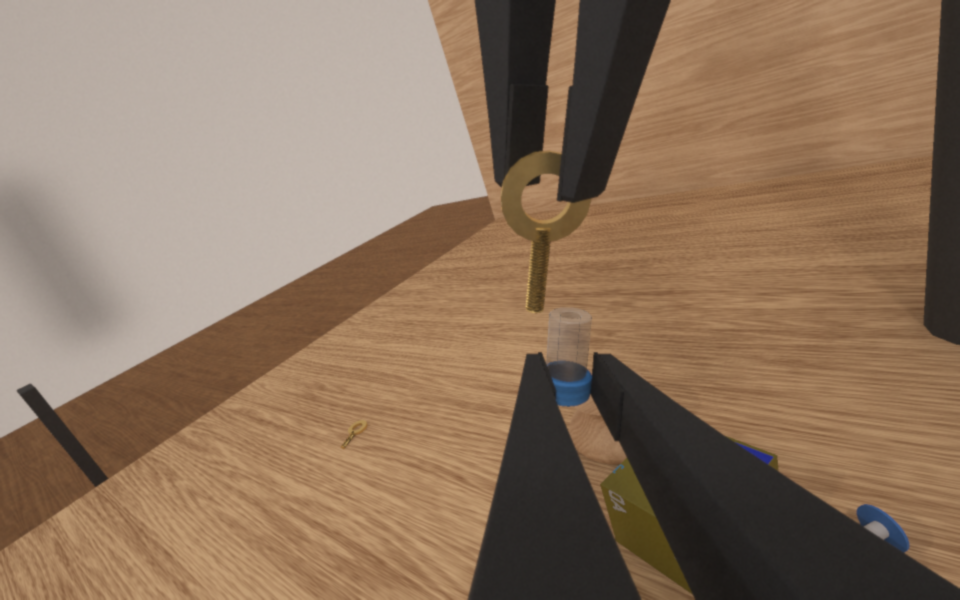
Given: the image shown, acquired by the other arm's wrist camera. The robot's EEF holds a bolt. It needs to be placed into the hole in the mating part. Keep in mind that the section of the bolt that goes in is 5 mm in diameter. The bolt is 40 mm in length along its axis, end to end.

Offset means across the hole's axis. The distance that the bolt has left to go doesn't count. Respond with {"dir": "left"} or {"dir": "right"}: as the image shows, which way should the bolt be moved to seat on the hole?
{"dir": "right"}

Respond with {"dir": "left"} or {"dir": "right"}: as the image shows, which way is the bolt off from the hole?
{"dir": "left"}

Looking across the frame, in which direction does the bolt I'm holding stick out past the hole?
To the left.

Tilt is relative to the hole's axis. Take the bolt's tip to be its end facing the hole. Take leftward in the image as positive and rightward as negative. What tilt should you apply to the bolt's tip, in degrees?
-3°

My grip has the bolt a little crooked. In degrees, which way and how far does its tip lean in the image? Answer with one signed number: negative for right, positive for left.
3°

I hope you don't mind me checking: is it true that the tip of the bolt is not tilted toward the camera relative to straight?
Yes
